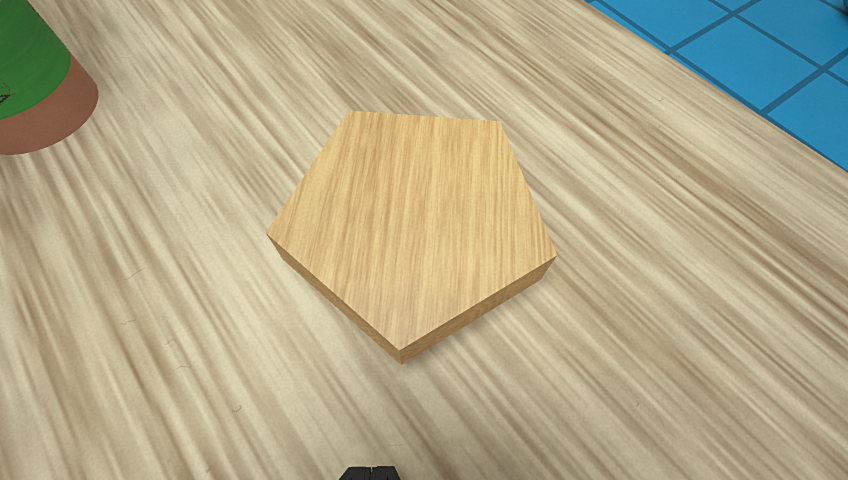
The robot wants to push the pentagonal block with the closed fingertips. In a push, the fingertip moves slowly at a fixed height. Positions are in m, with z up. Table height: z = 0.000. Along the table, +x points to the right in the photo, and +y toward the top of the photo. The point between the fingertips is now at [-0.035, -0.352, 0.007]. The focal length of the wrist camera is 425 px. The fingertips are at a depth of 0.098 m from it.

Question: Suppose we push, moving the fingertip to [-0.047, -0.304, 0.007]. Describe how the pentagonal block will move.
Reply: It slides, and turns clockwise by about 10° (seen from above).

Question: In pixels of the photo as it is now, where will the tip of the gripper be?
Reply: [340, 281]

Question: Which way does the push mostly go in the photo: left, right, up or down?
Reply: up
